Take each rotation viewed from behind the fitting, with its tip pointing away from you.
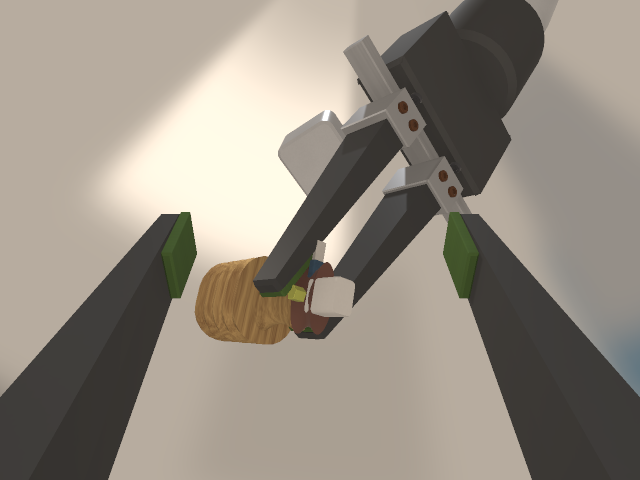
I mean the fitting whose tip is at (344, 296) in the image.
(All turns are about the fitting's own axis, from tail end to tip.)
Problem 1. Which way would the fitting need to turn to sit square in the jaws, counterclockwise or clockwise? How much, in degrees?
31 degrees counterclockwise
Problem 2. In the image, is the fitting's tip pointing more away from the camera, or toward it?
Toward
